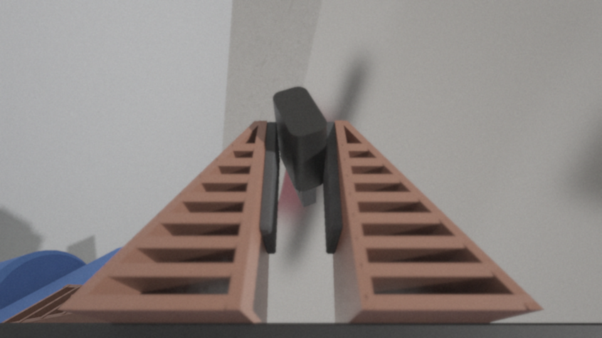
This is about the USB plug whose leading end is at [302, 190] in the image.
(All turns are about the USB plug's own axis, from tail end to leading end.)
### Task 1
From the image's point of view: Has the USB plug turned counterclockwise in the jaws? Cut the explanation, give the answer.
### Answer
yes

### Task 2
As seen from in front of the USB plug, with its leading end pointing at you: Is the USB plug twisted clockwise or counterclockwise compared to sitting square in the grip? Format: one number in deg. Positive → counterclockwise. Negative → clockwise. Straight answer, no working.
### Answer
-22

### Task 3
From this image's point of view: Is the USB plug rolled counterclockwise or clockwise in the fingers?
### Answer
counterclockwise
